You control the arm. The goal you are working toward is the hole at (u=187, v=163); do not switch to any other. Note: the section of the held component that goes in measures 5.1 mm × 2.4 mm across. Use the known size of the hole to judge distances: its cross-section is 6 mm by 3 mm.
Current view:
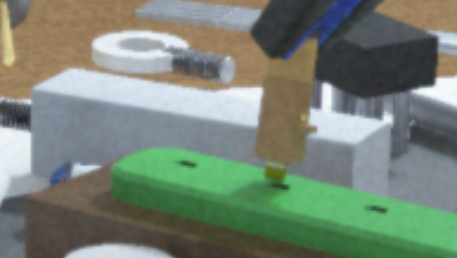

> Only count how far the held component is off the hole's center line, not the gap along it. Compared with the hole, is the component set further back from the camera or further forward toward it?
Further forward
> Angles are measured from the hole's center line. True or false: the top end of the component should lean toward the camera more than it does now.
True
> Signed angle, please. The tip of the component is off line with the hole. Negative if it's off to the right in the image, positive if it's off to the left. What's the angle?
5°
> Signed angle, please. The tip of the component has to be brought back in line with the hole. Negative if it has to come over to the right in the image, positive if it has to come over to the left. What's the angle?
-5°
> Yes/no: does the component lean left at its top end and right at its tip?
no
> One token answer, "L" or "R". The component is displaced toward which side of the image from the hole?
R
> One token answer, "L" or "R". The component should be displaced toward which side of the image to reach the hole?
L
